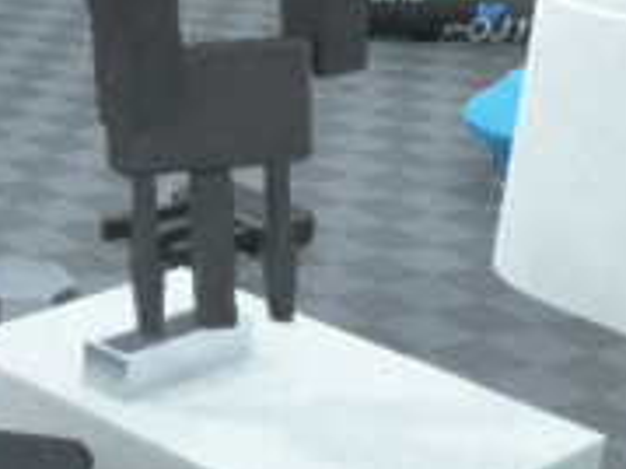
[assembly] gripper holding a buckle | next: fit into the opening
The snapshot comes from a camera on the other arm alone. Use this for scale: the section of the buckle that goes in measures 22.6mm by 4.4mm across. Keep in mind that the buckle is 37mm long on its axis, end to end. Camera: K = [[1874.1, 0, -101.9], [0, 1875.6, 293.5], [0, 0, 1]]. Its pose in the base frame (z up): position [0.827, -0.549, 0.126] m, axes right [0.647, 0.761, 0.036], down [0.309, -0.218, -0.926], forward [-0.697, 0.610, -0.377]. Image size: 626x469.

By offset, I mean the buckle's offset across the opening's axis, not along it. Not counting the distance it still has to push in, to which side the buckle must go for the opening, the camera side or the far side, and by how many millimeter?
To the far side, 8.8 mm.

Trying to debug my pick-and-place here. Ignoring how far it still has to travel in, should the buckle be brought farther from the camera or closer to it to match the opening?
Farther

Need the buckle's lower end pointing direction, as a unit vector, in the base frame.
[0.20, -0.04, -0.98]

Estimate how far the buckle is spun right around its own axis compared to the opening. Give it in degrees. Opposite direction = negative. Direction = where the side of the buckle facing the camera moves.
-31

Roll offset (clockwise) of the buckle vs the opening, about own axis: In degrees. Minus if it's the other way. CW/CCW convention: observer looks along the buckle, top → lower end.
31

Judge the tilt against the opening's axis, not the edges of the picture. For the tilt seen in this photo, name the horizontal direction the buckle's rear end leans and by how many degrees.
Left, 8°

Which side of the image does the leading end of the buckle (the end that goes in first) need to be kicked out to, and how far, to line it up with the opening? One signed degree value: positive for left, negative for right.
8°

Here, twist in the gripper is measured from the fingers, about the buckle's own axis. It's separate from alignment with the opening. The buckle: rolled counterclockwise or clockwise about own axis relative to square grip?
clockwise

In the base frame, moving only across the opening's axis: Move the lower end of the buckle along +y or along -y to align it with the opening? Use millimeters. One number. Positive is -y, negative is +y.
-3.1

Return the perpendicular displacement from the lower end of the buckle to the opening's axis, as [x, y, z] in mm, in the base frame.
[-10.1, 3.1, 0.0]

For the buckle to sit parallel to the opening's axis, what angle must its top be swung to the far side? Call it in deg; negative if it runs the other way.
-9

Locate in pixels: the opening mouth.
[171, 328]

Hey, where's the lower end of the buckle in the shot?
[215, 327]

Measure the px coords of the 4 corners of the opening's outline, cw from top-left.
[97, 342], [212, 303], [242, 315], [127, 355]

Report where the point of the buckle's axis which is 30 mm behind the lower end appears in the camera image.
[208, 101]

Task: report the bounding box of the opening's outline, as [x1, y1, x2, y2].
[97, 303, 242, 355]

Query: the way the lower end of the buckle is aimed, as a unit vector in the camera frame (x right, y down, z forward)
[0.07, 0.98, 0.21]

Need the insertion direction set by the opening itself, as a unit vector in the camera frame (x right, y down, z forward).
[-0.04, 0.93, 0.38]

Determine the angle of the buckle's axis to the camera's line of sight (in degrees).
77°

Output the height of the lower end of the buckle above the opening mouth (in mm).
4.5 mm

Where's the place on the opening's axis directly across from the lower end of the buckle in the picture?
[174, 298]

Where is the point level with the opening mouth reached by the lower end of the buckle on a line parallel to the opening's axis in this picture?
[212, 358]

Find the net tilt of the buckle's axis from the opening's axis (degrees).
12°
